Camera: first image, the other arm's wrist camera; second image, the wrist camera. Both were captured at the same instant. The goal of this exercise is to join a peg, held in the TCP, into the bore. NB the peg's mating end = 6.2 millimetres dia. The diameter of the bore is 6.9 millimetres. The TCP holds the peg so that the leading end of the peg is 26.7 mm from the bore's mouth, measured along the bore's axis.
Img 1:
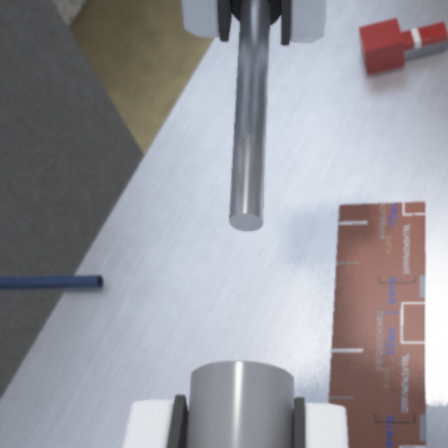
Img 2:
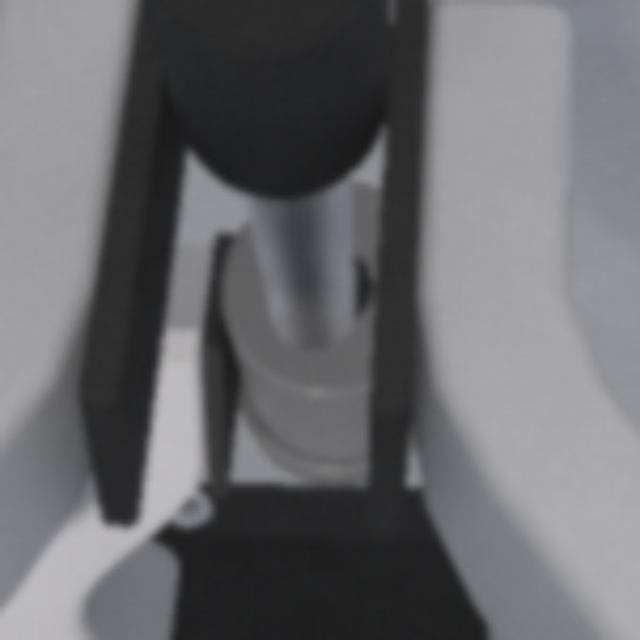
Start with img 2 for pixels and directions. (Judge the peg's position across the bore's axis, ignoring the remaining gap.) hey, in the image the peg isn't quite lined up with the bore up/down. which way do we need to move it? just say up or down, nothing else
up
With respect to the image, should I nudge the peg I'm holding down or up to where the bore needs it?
up
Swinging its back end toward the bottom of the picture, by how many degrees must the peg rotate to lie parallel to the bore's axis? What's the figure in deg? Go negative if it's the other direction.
0
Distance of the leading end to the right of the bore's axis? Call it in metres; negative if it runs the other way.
-0.0002
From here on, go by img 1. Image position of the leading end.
(246, 222)
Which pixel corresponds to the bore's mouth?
(243, 376)
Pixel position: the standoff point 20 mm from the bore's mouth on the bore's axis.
(247, 275)
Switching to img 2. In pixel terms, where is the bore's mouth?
(331, 283)
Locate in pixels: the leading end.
(313, 306)
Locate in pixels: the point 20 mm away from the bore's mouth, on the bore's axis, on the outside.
(325, 225)
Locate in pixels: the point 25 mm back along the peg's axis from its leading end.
(301, 220)
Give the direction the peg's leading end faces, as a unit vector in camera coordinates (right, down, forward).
[-0.10, 0.40, 0.91]
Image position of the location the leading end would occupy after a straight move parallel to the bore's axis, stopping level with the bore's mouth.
(323, 374)
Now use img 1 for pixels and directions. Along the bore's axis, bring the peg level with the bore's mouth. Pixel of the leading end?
(239, 362)
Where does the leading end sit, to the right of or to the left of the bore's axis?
Left
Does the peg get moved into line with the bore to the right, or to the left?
right
